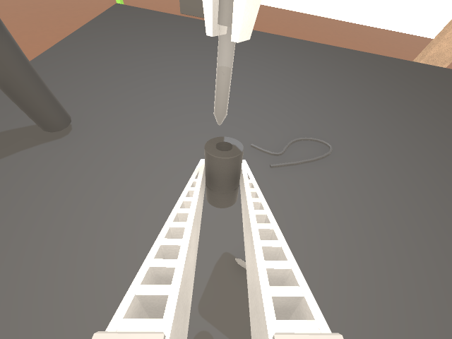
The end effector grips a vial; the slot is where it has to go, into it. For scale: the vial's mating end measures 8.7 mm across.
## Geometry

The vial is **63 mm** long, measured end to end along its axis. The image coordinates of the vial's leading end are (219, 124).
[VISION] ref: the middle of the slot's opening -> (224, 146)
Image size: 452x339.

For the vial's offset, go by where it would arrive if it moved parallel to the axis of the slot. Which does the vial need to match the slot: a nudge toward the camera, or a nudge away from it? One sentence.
It needs a nudge toward the camera.
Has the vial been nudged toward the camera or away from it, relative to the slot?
Away from it
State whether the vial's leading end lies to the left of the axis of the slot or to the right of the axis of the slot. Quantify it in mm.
left, 4 mm
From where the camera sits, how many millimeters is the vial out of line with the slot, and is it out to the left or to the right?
4 mm, to the left
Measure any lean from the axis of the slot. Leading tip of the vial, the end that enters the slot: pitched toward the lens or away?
Away
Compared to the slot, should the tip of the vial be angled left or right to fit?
Right.
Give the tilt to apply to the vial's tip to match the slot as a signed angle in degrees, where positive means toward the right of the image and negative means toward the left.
+3°
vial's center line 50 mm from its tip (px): (227, 35)
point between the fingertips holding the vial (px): (228, 37)
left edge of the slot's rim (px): (215, 145)
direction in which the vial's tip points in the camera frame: [-0.11, 0.71, 0.70]
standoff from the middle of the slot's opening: 6 mm
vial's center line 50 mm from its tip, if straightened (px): (221, 33)
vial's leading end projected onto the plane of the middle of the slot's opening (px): (219, 132)
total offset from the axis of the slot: 18 mm
